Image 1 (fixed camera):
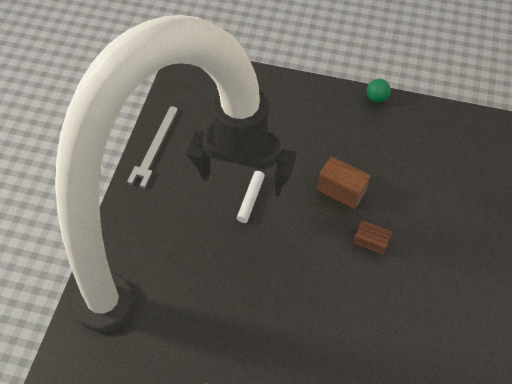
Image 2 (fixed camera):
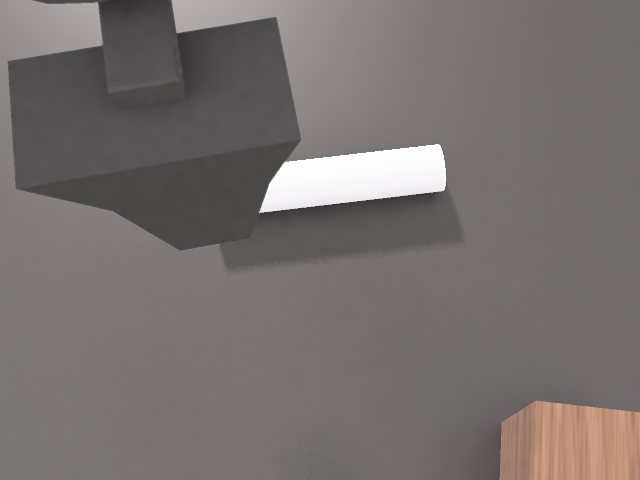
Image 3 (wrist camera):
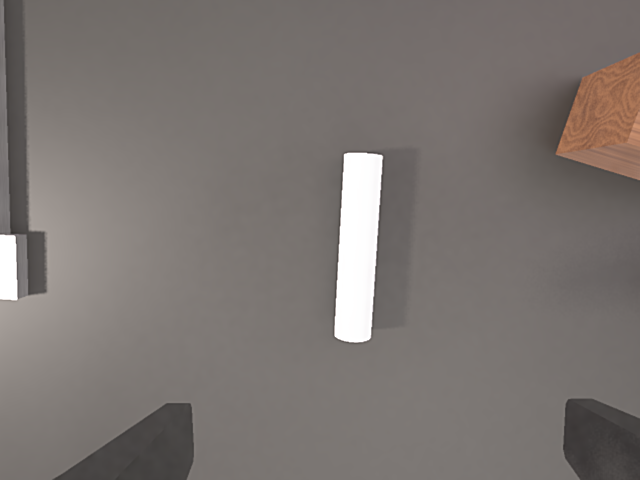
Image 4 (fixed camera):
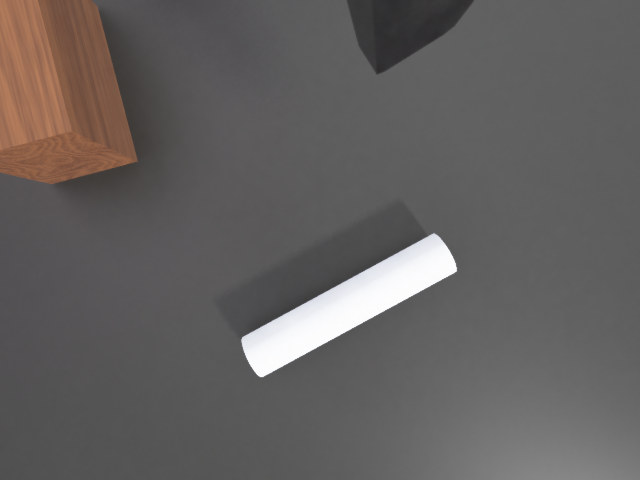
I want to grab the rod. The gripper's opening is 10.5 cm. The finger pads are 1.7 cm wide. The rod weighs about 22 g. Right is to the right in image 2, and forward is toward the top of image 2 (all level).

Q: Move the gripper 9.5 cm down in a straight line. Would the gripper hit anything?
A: No
